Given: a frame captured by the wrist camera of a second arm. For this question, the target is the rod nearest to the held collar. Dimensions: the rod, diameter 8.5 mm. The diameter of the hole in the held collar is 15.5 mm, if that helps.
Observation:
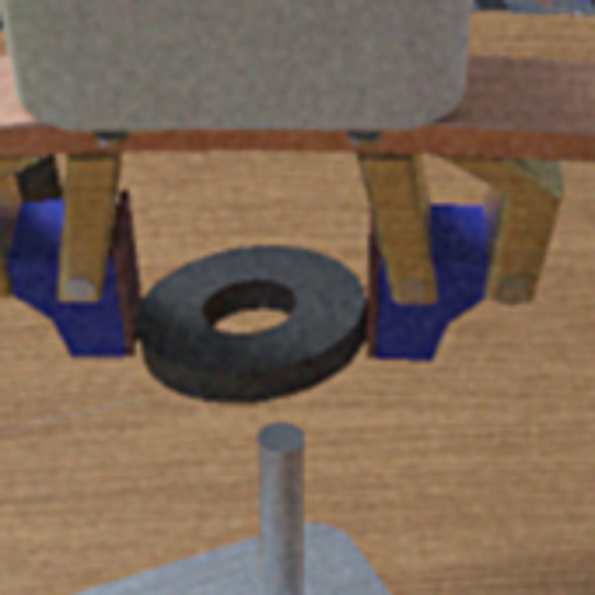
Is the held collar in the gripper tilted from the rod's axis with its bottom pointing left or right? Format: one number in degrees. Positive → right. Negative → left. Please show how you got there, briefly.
Bottom at (254, 336)
10 mm back along its center line: (246, 286)
If it were straight, that would be at (252, 286)
The difference has a component of 6.3 px left
At about 6.27 px/mm, that's 6.3 / 6.27 = 1.0 mm
Its rear end leans asin(1.0 / 10) = 6° that way, so its bottom points right
=> 6
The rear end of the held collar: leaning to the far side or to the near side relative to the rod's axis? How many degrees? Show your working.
If it were straight, the held collar would be seen about 56° from end-on
It's seen about 55° from end-on
Its rear end leans 56 - 55 = 1° to the near side, so its bottom points to the far side
=> Near side, 1°
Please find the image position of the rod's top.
(280, 436)
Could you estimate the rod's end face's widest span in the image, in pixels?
49 px
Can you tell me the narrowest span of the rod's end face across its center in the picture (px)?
30 px
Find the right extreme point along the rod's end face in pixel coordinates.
(305, 436)
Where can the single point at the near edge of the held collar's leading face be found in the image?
(254, 404)
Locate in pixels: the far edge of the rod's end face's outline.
(280, 422)
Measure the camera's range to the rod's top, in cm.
26.3 cm
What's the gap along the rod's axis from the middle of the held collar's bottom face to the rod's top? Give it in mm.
21.2 mm
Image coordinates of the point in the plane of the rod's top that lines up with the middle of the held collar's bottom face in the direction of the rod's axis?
(256, 436)
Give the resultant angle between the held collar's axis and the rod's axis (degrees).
6°
